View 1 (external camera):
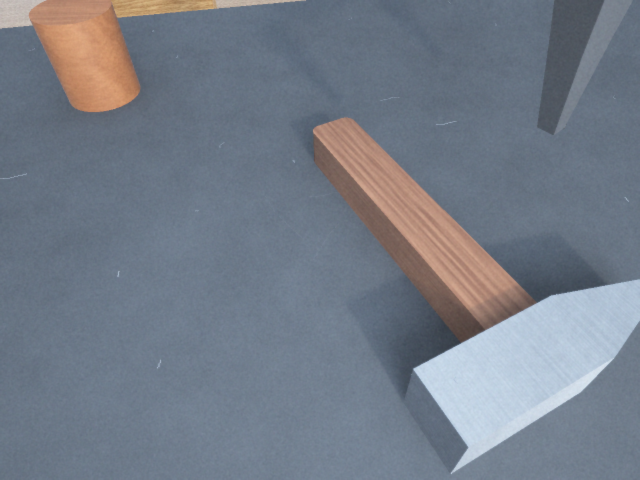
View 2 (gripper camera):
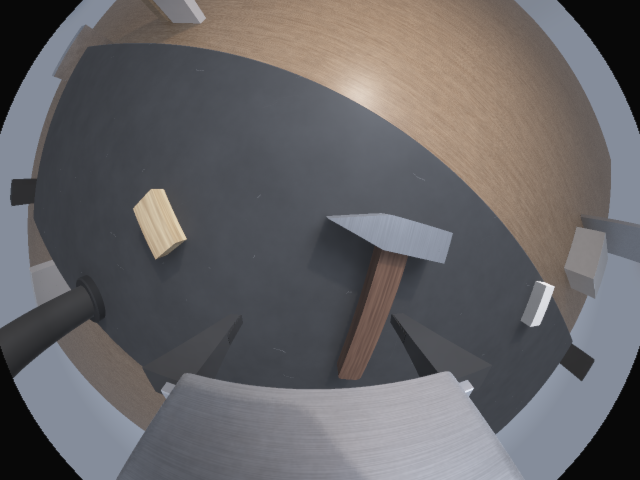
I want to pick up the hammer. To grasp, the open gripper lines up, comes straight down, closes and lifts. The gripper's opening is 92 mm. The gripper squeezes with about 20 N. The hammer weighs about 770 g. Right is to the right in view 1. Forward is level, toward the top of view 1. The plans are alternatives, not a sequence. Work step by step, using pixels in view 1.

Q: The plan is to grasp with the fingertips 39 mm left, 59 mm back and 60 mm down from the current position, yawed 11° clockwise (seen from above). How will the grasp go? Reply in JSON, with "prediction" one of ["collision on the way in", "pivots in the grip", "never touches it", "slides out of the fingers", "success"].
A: Open fingertips: (427, 344) and (594, 250)
Their height above the table: 32 mm
Way in: clear.
Between the pads: nothing. They close 9 mm short of it.
Answer: {"prediction": "never touches it"}

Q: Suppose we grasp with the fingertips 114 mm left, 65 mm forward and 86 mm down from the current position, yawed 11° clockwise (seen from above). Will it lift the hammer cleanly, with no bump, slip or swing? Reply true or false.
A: Open fingertips: (262, 180) and (389, 133)
Their height above the table: 7 mm
Way in: clear.
The fingers overlap it by 17 mm from their tips.
Width at the pads: 27 mm
Once gripped, the pads press on it head-on.
Weight: about 770 g
Center of mass: (516, 349), 160 mm horizontally from the middle of where it's gripped
That's more twist than the pads can resist.
Answer: false
